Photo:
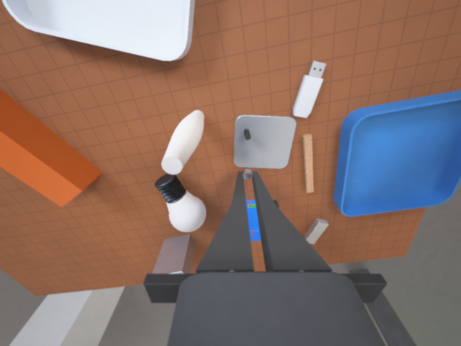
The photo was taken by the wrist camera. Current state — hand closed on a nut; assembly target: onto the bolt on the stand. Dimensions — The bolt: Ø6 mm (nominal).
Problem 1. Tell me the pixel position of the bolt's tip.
x=247, y=137

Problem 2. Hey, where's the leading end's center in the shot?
x=247, y=173

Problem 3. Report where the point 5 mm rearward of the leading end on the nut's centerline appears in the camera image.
x=247, y=175

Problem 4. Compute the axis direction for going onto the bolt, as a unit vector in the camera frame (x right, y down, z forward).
[0.00, -0.52, 0.86]

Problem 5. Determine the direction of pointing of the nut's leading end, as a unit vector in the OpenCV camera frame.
[0.00, -0.52, 0.85]

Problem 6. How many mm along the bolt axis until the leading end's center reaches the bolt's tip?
Unclear at this size: probably 0 to 7 mm. A closer look would help.

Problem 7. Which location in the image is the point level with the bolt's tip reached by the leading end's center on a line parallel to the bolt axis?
x=247, y=172

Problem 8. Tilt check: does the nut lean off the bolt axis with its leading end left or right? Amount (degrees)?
Hard to tell from this view: somewhere between 11° left and 33° right. A closer look or another angle would help.

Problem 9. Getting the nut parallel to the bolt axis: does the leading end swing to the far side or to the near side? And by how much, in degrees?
Can't tell exactly from this view: probably between 26° to the near side and 21° to the far side. I'd look again from closer, or from another side.

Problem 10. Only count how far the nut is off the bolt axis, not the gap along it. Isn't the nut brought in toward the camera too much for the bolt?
No

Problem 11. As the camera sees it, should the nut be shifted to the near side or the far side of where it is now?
the near side

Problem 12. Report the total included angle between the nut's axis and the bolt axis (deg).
0
